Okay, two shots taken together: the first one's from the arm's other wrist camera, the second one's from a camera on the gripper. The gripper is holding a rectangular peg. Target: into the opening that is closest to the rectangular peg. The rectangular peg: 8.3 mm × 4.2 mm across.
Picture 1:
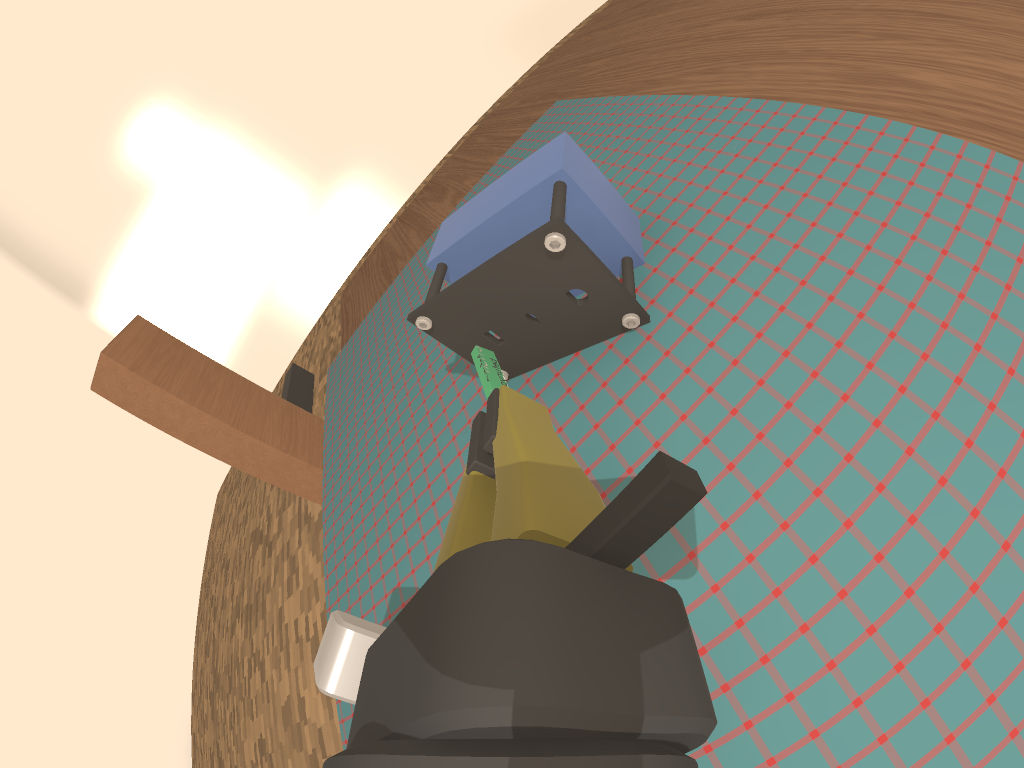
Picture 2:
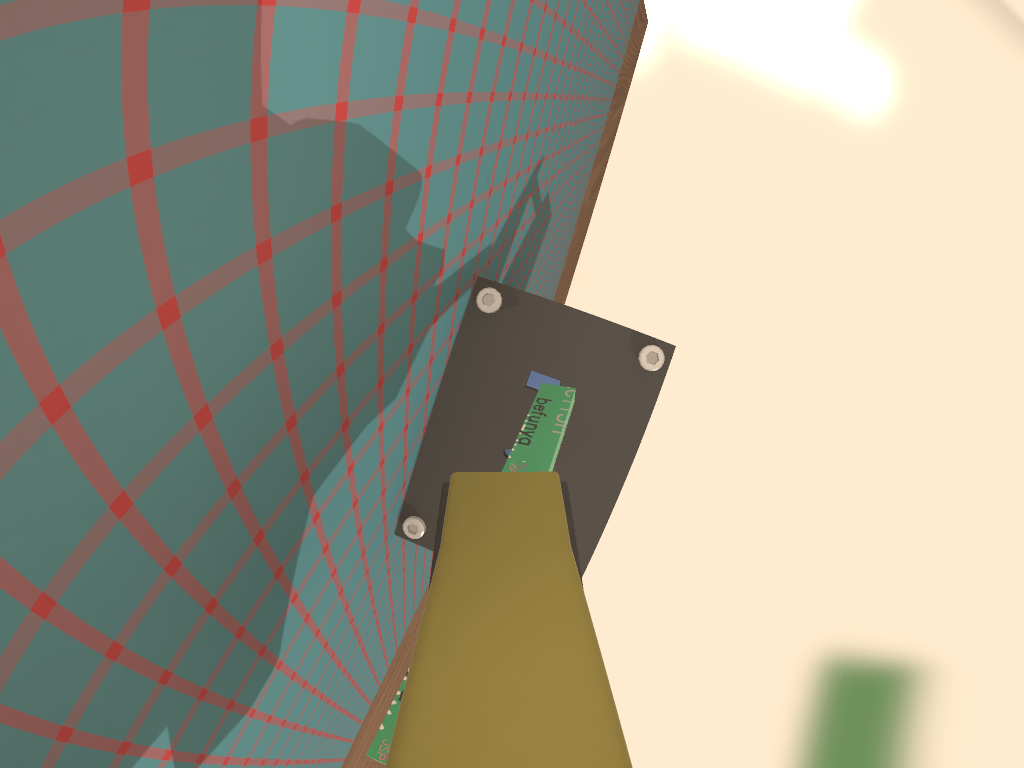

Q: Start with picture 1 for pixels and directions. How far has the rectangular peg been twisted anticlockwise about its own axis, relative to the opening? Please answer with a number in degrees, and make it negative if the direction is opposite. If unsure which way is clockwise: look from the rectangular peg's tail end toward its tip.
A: 13.1
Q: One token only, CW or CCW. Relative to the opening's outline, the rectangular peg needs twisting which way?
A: CW
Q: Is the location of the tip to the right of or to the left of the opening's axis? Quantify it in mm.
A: 3.6 mm left
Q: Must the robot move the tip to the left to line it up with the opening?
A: no
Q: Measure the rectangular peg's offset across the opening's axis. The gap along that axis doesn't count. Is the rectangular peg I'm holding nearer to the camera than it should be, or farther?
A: It's nearer than it should be.
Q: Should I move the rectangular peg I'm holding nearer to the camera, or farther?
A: I should move it farther.
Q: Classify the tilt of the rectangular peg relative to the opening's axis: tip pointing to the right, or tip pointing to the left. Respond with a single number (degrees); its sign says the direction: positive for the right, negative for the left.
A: -18.4
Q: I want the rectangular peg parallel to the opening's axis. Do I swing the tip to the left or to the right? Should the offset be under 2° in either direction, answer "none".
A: right
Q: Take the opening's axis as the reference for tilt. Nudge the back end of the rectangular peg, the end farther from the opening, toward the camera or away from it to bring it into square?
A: Away from it
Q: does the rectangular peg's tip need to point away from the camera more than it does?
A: no
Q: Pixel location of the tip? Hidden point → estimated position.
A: x=482, y=352
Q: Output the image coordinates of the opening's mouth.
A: x=494, y=338
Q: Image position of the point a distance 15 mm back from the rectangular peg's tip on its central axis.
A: x=490, y=374
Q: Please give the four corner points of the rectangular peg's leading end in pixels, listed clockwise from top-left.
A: x=475, y=345, x=493, y=351, x=488, y=359, x=470, y=353
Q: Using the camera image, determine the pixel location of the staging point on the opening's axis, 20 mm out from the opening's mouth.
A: x=486, y=378
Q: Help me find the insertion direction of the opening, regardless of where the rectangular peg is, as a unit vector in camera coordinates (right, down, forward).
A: [0.13, -0.84, 0.52]
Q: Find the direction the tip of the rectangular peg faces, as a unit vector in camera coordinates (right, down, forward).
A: [-0.26, -0.60, 0.76]
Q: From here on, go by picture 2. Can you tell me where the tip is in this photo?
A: x=558, y=392
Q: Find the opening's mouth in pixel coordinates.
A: x=542, y=383
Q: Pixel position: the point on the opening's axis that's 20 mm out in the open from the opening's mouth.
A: x=538, y=388
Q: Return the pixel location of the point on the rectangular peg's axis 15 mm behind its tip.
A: x=544, y=429
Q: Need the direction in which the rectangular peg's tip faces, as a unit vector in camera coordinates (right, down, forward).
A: [0.29, -0.52, 0.80]
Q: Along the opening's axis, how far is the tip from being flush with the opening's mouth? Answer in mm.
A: 10.3 mm
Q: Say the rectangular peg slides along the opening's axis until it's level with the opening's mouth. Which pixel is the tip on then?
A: x=558, y=389
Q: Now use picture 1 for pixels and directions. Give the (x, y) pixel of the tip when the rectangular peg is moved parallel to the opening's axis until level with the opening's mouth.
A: x=486, y=332
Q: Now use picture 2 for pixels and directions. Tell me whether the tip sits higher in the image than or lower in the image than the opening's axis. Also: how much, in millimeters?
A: 1.6 mm lower
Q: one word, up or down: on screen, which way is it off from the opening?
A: down
